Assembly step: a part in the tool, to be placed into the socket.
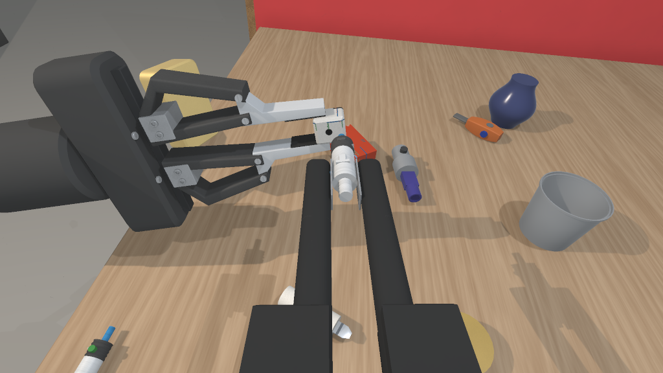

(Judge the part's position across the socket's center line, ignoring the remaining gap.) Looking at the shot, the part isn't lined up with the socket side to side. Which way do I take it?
Left
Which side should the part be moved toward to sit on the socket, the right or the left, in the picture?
left
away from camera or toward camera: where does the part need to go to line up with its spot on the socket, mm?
away from camera, 5.2 mm
